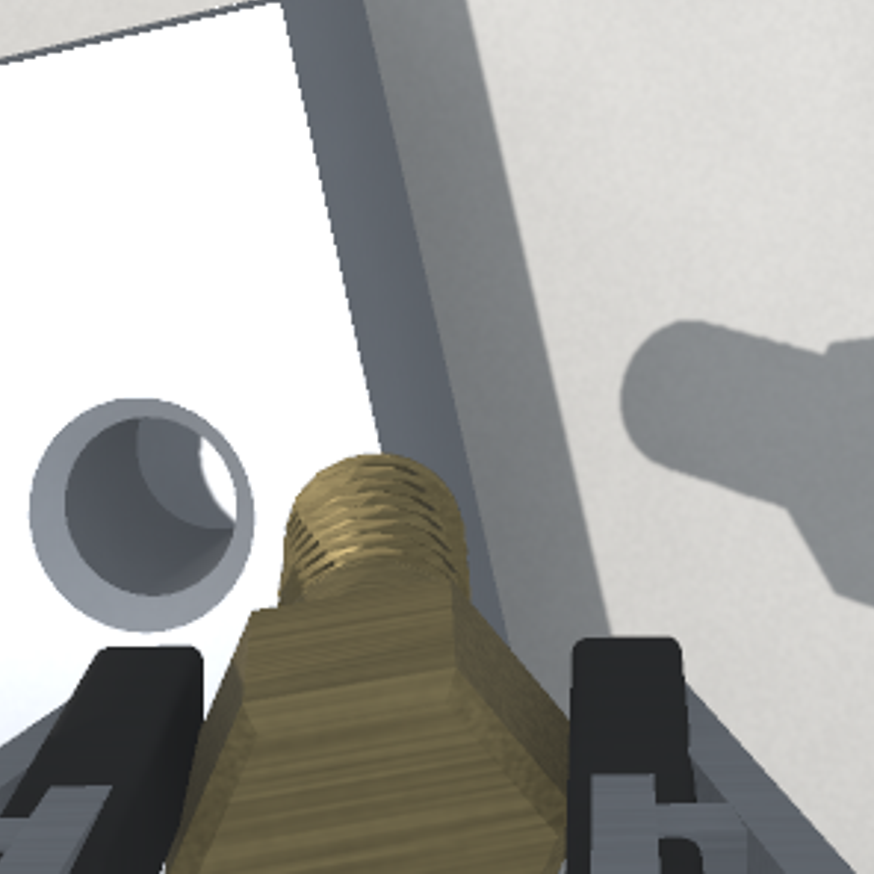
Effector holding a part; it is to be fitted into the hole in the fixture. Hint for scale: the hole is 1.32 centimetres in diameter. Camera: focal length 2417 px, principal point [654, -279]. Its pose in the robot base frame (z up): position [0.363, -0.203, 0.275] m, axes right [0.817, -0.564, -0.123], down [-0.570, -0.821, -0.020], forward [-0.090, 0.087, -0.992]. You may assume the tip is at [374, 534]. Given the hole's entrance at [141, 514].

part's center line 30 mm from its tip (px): [374, 796]
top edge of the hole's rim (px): [141, 424]
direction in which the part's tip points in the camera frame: [-0.11, -0.13, 0.98]
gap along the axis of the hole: 16.9 mm
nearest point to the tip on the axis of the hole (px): [56, 592]
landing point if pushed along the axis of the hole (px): [430, 461]
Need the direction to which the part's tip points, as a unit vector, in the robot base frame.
[-0.10, 0.26, -0.96]
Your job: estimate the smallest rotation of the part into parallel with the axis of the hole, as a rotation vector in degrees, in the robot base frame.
[-15, -6, 0]
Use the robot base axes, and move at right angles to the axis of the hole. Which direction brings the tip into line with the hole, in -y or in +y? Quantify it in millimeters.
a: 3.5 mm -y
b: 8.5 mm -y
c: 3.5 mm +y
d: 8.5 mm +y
d
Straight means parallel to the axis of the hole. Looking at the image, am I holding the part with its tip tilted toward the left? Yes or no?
Yes
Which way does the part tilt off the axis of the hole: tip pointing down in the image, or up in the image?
up
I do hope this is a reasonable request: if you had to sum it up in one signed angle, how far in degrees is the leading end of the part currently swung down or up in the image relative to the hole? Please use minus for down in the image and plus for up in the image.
+9°
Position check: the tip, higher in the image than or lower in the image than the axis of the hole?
higher
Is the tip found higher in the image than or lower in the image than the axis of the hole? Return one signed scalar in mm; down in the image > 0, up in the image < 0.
-4.7
